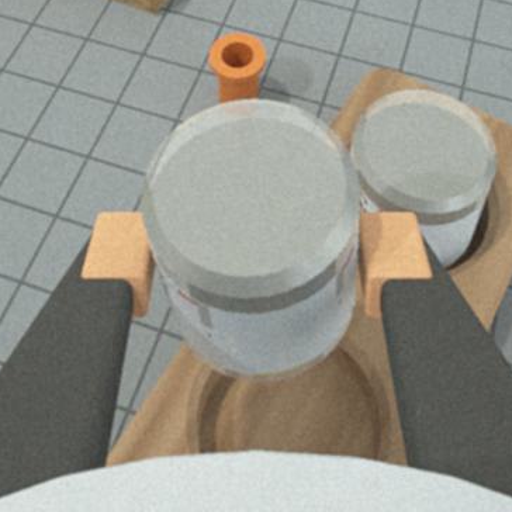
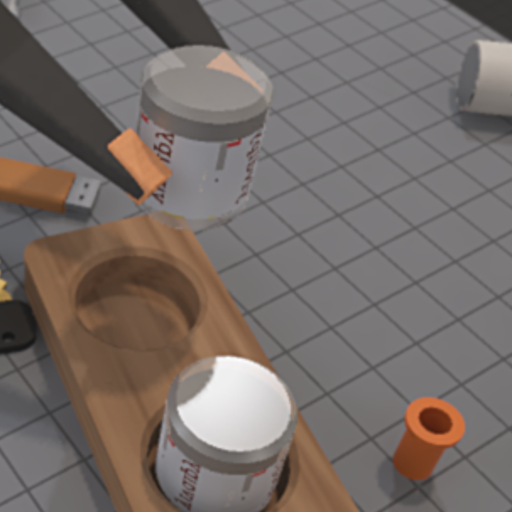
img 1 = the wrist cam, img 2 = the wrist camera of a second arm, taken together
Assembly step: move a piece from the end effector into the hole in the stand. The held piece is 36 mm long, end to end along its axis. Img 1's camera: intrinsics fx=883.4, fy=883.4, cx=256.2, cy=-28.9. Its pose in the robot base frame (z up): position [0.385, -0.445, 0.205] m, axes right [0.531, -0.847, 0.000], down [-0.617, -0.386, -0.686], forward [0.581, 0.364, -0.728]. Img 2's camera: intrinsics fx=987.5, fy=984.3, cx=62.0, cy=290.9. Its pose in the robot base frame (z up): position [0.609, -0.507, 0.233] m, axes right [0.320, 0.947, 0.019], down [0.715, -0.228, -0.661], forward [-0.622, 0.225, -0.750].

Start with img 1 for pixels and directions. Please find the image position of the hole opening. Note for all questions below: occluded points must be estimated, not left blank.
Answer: (288, 417)
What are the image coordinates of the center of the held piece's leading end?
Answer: (263, 290)
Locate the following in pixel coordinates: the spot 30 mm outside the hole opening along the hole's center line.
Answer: (293, 362)
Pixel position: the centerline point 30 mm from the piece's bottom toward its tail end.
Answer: (251, 205)
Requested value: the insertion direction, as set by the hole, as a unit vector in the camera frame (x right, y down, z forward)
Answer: [0.00, 0.69, 0.73]
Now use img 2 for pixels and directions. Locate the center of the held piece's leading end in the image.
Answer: (186, 195)
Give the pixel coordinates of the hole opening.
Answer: (137, 296)
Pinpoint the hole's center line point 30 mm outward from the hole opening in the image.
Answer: (146, 223)
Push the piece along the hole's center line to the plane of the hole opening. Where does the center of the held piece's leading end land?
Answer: (170, 299)
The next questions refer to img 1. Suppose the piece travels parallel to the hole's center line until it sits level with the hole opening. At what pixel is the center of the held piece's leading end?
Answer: (262, 376)
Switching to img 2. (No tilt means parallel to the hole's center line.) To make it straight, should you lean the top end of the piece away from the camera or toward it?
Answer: toward
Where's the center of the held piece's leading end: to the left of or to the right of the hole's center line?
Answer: right
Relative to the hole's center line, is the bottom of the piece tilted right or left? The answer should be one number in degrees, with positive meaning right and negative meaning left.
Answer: -1.5
